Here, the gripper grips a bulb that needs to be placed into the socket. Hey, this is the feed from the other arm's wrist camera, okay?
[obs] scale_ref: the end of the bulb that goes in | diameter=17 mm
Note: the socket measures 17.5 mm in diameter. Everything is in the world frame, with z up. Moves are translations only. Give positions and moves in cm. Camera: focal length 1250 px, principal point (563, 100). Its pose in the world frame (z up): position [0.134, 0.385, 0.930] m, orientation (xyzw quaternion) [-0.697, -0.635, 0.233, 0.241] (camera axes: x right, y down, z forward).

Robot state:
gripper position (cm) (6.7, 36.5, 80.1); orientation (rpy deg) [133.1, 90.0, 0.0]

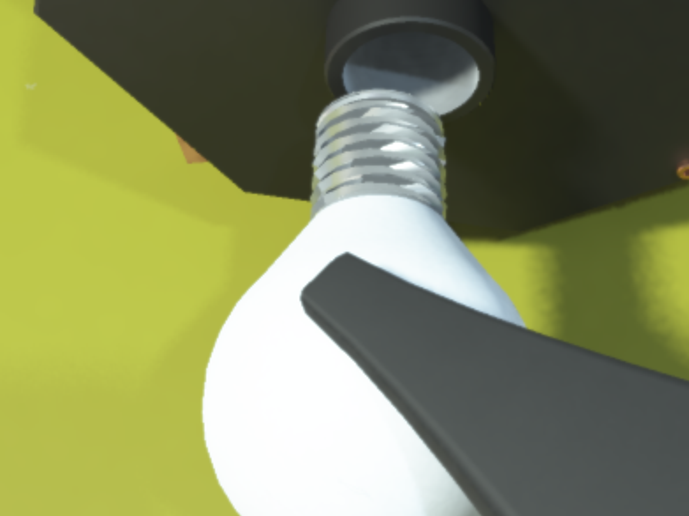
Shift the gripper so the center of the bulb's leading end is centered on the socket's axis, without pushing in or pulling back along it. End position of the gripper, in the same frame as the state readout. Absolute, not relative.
(6.7, 37.0, 80.7)
